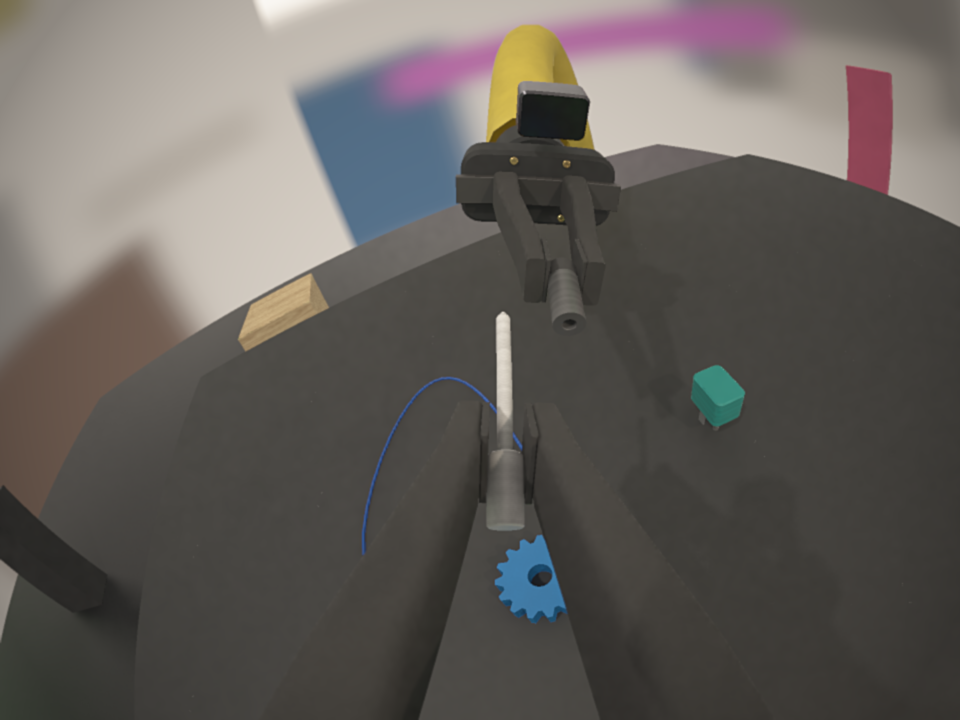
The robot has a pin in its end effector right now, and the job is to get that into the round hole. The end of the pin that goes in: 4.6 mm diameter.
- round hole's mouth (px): (569, 324)
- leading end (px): (503, 312)
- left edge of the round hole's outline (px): (562, 325)
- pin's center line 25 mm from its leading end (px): (504, 374)
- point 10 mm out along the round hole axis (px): (572, 345)
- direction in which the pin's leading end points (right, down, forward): [0.02, -0.84, 0.54]
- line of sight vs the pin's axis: 50°
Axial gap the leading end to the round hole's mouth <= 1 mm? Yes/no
yes
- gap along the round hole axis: 1 mm
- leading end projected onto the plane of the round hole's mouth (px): (503, 311)
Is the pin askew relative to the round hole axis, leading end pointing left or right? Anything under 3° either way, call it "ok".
ok
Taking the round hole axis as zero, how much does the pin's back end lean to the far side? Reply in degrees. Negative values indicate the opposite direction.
6
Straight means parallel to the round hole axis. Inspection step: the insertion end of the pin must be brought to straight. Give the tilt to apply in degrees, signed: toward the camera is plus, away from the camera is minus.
-6°
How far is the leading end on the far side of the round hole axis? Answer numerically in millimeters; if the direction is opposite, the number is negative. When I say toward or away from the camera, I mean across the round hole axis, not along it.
-9
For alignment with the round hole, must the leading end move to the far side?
yes
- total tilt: 6°
